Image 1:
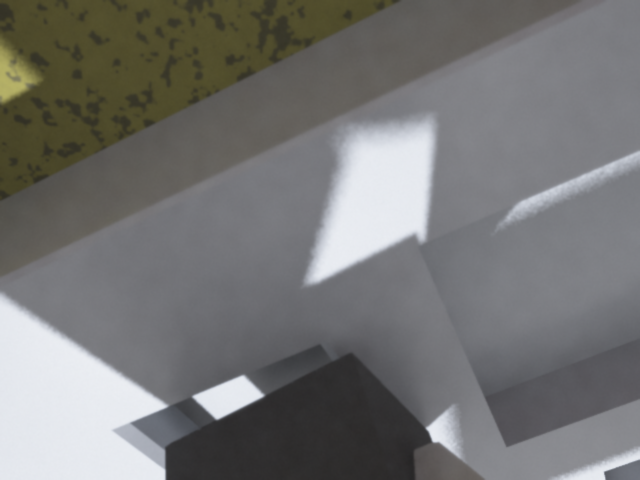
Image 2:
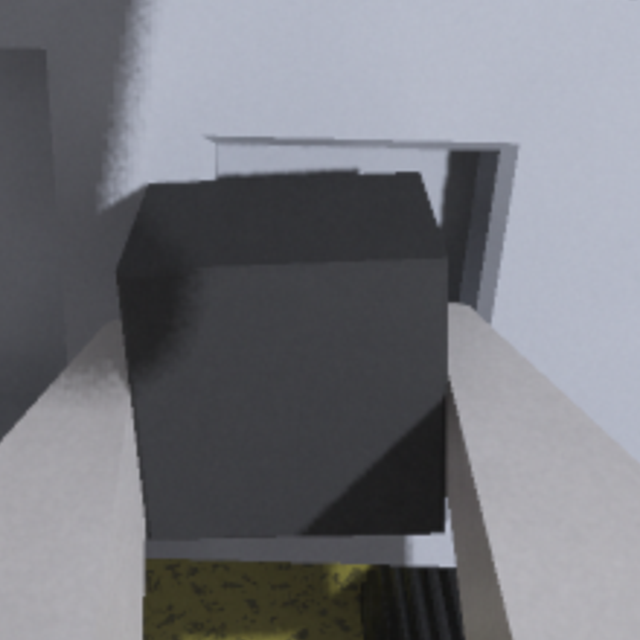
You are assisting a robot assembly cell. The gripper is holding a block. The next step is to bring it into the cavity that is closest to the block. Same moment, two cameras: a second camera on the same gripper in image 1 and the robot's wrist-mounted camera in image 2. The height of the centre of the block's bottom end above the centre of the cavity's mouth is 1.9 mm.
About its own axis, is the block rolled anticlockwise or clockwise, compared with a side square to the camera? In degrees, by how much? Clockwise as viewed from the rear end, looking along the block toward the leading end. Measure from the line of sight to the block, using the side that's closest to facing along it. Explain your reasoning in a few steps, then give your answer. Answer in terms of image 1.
Across its leading end, its midline runs from (230,472) to (391,395)
Square to the camera, that would run from (214,458) to (398,412)
So it's rolled about 24° anticlockwise
So: 24 degrees anticlockwise
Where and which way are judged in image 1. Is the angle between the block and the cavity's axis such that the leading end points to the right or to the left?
left
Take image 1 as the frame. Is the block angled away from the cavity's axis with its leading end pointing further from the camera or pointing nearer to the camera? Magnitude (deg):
5 degrees nearer
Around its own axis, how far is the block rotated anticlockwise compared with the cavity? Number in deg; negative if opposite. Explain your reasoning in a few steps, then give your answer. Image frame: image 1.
Across its leading end, its midline runs from (230,472) to (391,395)
Matched to the cavity, that would run from (225,470) to (393,398)
So it's rolled about 5° anticlockwise
So: 5
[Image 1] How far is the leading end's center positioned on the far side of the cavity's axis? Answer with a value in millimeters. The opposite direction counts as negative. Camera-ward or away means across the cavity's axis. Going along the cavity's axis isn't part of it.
-4.0
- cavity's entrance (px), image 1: (272,443)
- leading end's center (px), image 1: (308,435)
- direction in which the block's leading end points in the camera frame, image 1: [-0.22, -0.66, 0.72]
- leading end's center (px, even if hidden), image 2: (289,297)
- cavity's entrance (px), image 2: (348,276)
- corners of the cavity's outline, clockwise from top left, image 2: (215,149), (503,156), (467,389), (212,382)
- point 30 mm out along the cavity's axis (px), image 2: (375,465)
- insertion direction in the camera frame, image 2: [0.02, -0.48, 0.88]
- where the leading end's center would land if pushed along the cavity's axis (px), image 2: (288,287)
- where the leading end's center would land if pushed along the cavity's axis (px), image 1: (306,423)
